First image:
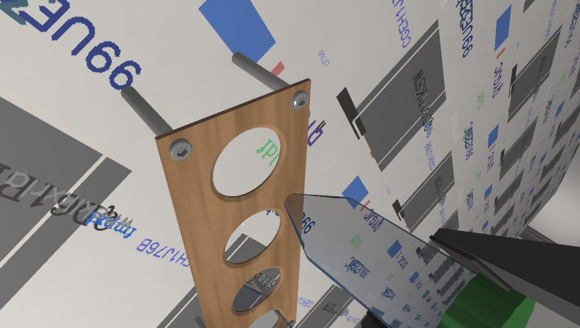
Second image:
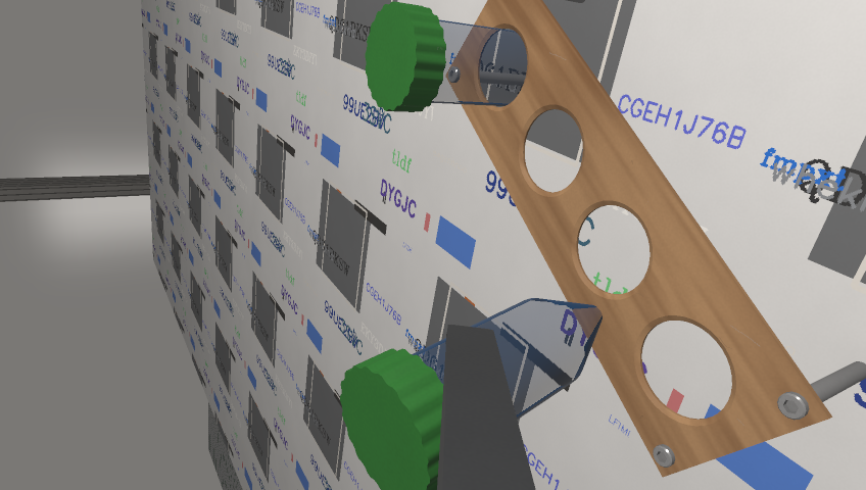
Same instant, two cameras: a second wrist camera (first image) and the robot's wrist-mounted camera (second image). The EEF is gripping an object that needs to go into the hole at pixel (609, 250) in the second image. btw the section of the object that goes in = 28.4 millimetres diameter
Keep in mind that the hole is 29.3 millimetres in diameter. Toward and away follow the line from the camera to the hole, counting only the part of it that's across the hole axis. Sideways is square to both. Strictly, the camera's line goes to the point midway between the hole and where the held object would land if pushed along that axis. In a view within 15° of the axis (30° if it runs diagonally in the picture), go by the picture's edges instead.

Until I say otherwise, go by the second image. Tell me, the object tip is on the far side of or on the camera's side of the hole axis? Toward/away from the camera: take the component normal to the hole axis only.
Far side
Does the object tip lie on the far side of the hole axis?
Yes
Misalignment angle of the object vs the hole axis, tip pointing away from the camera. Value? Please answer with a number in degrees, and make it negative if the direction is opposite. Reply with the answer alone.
4
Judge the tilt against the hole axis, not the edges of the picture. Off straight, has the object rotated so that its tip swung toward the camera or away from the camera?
Away from the camera
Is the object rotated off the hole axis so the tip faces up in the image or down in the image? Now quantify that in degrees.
Up, 10 degrees
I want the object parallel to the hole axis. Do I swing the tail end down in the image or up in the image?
Up
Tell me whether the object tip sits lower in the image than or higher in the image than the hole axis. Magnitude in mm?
Lower, 19.7 mm
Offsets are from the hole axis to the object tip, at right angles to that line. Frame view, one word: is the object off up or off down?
down
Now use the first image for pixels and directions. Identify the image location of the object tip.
(290, 200)
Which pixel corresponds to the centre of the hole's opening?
(255, 239)
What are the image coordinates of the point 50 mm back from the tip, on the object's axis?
(385, 267)
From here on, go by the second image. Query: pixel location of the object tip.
(593, 314)
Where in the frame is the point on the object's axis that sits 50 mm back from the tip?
(490, 373)
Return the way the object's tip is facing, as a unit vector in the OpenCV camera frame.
[0.75, -0.25, 0.61]
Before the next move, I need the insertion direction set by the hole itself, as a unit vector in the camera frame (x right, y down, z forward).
[0.83, -0.10, 0.55]
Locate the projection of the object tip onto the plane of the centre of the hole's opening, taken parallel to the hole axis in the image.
(597, 313)
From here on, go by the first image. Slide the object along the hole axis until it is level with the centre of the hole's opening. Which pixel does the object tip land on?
(287, 197)
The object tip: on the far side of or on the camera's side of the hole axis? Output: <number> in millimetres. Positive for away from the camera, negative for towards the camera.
-5.2
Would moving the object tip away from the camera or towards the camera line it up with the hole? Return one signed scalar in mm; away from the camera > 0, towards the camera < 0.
5.2
